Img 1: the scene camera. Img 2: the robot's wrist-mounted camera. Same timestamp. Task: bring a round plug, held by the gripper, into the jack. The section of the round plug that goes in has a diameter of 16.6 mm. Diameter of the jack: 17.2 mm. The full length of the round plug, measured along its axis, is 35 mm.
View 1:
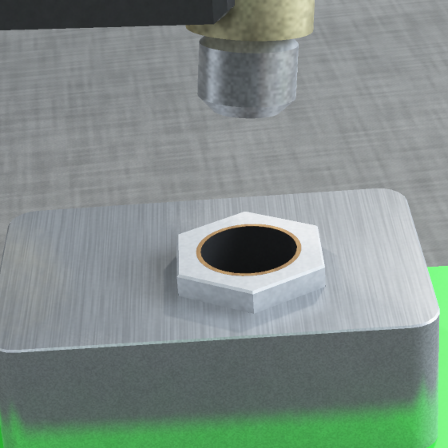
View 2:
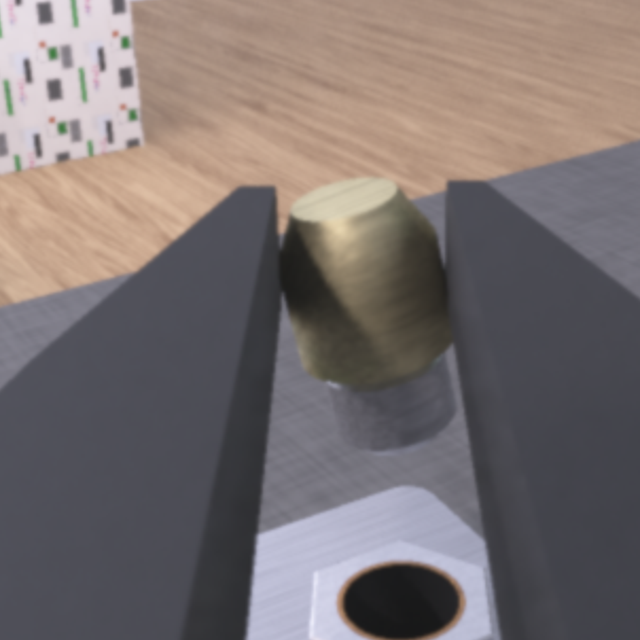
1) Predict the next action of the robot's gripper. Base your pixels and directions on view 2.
Tilt the round plug's upper end 11.2° to the right, pivoting on its tip. Shift the round plug 1 mm nearer to the camera. Then guide it straight in.
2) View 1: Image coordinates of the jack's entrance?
(248, 249)
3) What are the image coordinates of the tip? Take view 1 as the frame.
(246, 109)
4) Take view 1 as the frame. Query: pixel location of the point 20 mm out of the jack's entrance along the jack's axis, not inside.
(243, 148)
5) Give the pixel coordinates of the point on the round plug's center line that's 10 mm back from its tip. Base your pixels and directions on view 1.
(248, 51)
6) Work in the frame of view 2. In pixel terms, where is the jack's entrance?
(401, 600)
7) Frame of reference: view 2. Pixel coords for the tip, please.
(401, 431)
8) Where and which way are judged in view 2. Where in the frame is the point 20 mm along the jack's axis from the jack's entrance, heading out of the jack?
(399, 483)
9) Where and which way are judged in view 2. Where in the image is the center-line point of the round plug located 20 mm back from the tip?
(369, 303)
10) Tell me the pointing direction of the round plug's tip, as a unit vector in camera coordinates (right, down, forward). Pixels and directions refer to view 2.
[0.21, 0.90, 0.38]
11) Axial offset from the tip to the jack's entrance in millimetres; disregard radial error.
28 mm
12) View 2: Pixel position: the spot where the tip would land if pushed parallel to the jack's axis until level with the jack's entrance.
(403, 595)
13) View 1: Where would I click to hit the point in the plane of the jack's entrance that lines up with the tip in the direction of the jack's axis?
(253, 251)
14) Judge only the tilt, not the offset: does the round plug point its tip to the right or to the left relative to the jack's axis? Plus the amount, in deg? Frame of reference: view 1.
left, 5.2°
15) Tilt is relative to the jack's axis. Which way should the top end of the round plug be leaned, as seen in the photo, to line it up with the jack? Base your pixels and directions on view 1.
Left
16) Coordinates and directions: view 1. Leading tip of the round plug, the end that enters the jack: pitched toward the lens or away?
Toward the lens
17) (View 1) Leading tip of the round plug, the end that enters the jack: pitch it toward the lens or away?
Away
